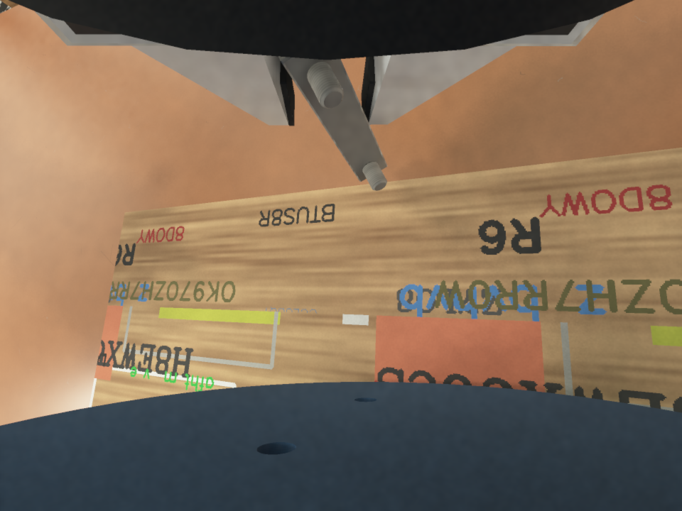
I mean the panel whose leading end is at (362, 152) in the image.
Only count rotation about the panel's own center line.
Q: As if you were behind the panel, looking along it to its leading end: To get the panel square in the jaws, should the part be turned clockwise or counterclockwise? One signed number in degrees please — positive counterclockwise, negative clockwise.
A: 22.1
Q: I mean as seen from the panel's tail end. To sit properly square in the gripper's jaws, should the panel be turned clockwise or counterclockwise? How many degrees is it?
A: 22.1° counterclockwise
